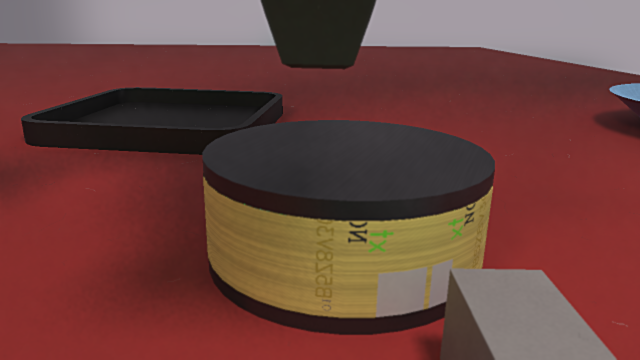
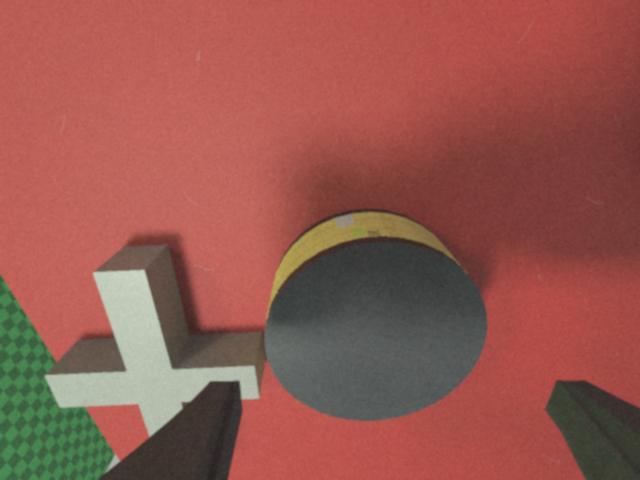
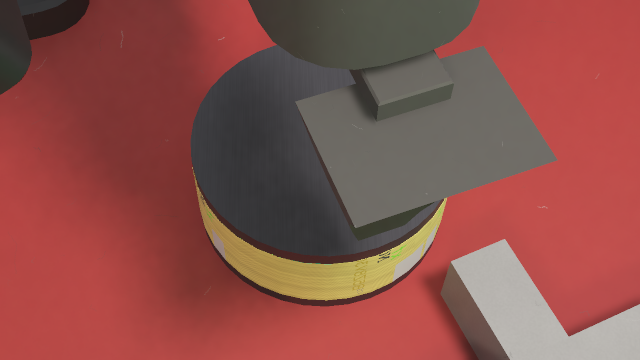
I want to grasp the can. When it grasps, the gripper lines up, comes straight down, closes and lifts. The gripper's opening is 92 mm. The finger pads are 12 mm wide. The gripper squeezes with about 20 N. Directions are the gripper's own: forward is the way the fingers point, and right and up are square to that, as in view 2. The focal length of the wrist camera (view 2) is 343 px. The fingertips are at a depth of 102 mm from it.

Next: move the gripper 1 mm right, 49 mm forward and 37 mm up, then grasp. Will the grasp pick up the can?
No.

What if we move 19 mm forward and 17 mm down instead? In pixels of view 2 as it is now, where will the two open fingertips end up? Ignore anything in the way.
[254, 385] and [503, 385]
